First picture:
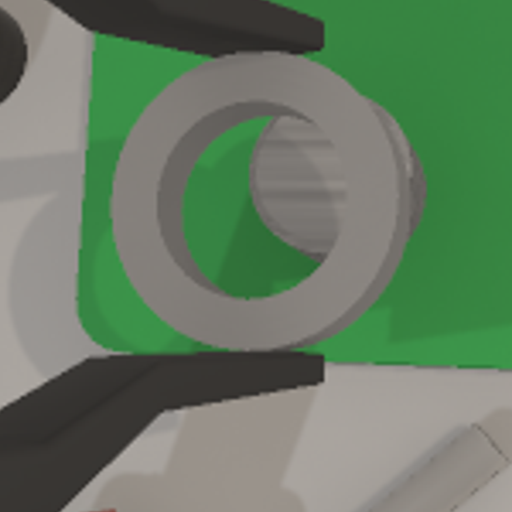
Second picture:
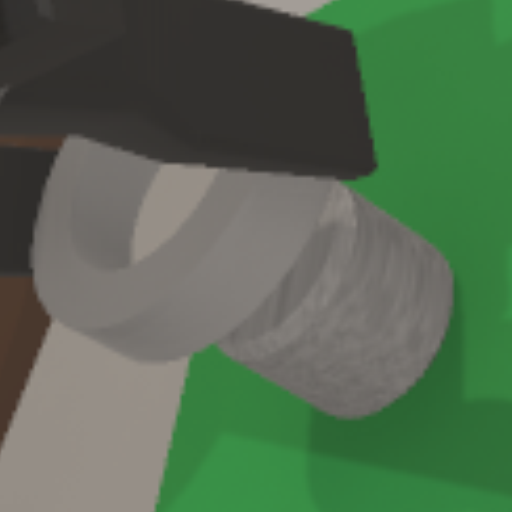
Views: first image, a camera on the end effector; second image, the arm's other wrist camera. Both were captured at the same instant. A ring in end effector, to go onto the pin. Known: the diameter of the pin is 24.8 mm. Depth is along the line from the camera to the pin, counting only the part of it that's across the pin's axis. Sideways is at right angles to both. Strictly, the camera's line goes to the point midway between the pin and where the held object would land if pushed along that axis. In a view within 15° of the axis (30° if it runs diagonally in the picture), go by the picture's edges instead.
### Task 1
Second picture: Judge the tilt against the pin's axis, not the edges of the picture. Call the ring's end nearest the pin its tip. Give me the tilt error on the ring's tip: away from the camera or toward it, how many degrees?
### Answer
Away from the camera, 3°
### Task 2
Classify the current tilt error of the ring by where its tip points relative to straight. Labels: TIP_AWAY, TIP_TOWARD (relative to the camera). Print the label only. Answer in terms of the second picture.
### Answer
TIP_AWAY
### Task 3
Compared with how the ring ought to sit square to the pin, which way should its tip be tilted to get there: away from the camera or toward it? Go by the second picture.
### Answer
Toward it
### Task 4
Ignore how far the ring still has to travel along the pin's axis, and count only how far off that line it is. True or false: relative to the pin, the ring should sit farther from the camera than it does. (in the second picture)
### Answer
True
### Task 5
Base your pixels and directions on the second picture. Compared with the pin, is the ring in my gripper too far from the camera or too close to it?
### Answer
It's too close to the camera.
